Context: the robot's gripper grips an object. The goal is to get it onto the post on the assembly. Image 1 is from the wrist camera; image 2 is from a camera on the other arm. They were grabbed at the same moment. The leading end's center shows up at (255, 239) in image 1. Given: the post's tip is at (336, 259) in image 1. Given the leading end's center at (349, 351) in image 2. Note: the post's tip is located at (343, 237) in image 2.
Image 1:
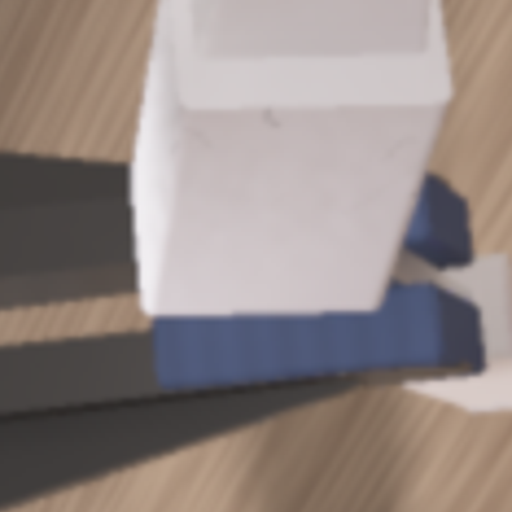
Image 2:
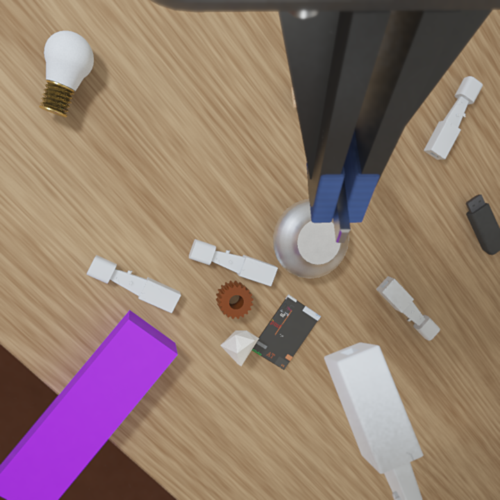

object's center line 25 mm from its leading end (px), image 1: (307, 22)
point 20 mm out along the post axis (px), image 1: (284, 231)
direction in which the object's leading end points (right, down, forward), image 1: [-0.01, 0.49, 0.87]
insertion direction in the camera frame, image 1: [0.31, 0.12, 0.94]
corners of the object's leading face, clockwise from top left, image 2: (323, 356), (360, 341), (379, 345), (337, 362)
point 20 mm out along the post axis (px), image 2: (351, 308)
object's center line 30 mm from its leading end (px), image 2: (399, 476)
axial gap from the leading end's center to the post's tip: 30.7 mm
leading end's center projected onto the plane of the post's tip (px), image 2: (337, 237)
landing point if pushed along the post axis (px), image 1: (339, 281)
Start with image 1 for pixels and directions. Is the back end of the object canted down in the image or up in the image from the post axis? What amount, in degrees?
up, 21.7°
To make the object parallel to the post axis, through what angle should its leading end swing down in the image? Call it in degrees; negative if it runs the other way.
-21.7
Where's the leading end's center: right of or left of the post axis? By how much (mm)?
right, 0.2 mm
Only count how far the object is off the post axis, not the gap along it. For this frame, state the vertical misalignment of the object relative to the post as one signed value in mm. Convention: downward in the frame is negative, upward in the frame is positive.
-1.6 mm
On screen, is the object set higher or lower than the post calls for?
lower
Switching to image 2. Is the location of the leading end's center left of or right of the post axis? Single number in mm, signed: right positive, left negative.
-1.6
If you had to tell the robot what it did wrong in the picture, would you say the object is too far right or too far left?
I'd say it's too far left.
